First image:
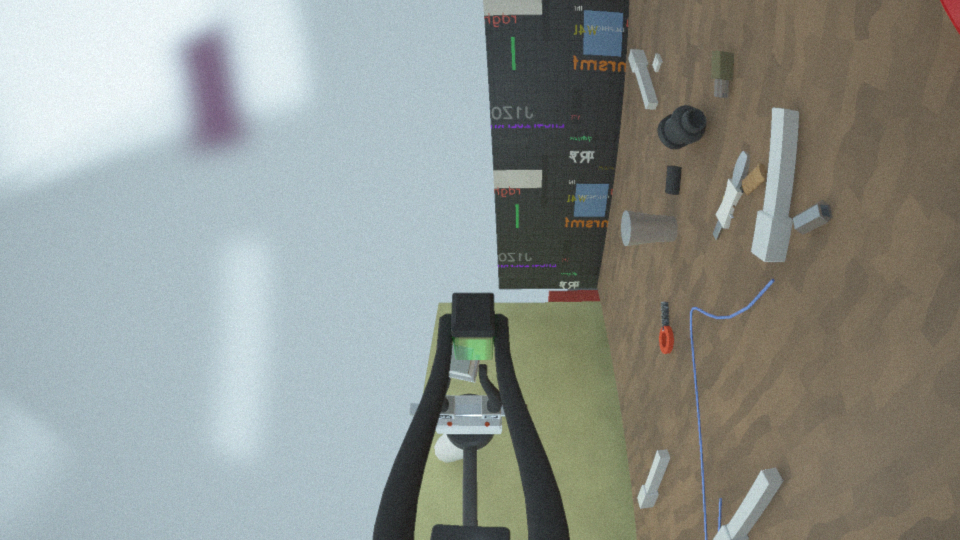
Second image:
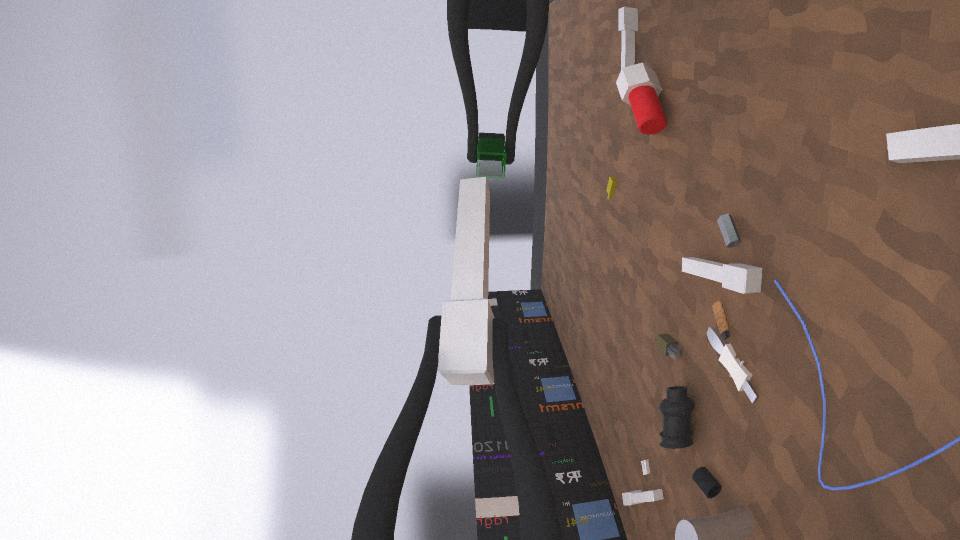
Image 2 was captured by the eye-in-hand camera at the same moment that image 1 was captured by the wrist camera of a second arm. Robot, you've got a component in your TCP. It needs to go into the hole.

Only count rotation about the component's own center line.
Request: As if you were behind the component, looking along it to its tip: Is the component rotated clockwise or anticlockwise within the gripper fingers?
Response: anticlockwise
